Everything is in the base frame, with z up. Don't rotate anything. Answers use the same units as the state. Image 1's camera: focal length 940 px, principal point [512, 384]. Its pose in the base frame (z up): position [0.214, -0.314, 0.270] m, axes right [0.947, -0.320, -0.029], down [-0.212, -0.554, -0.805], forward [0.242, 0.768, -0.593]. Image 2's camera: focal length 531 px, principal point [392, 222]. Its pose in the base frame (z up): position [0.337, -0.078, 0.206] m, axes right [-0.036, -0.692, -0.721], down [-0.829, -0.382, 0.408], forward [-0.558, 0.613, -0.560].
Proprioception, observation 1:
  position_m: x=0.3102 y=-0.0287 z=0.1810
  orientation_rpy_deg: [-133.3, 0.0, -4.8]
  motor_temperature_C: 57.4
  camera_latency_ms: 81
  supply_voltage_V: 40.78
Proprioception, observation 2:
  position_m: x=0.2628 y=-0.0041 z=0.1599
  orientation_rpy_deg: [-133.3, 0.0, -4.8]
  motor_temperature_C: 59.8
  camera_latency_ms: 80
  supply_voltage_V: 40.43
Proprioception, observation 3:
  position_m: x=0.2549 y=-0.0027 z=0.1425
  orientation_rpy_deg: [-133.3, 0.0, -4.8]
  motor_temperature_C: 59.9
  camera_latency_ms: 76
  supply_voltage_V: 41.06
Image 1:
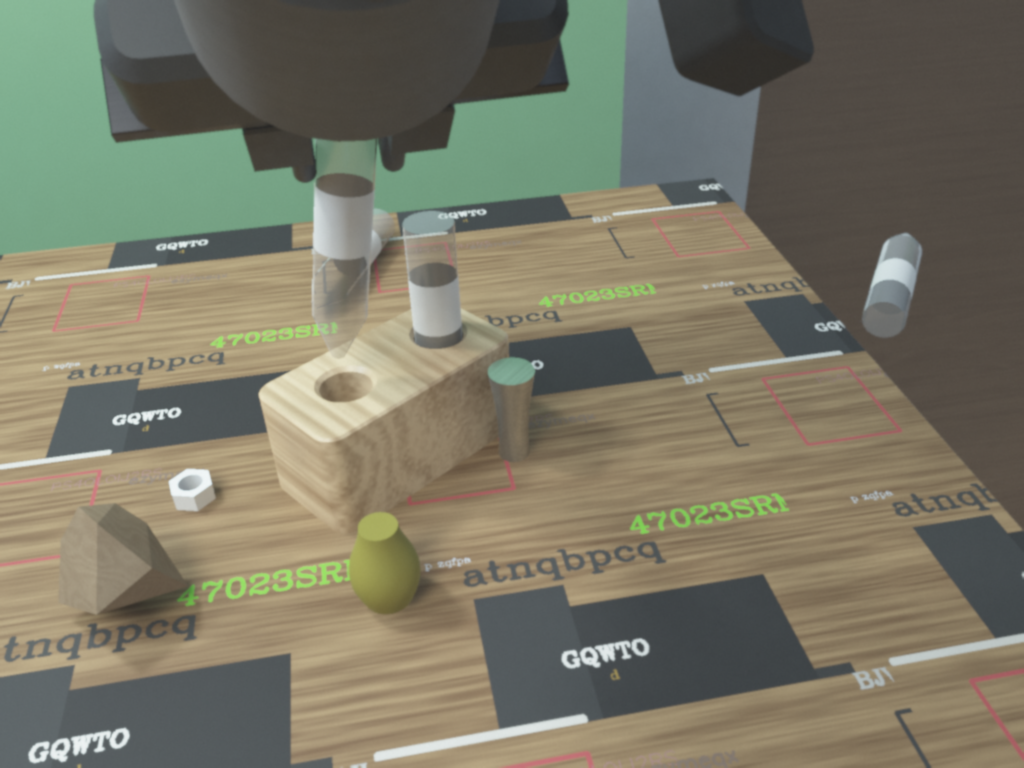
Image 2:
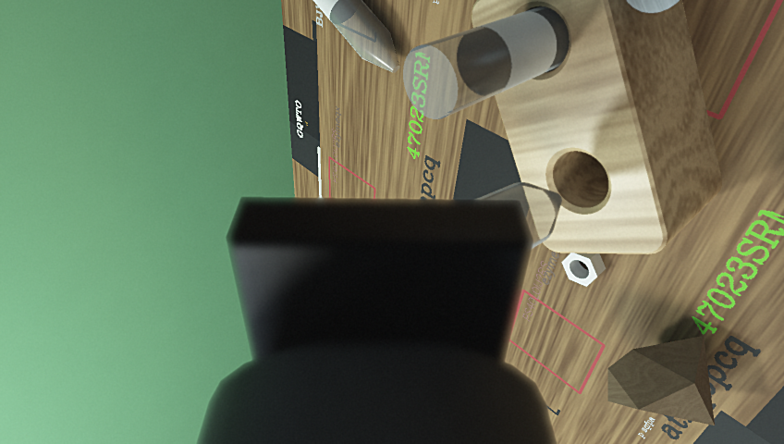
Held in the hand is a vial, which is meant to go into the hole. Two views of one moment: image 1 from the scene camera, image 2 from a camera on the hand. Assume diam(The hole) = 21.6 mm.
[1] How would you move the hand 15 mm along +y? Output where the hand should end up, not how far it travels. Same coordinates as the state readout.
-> x=0.2549 y=0.0123 z=0.1425
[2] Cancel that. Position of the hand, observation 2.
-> x=0.2628 y=-0.0041 z=0.1599
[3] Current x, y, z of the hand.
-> x=0.2549 y=-0.0027 z=0.1425
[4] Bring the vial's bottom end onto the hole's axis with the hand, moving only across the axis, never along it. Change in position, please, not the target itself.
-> x=0.0010 y=0.0001 z=0.0000
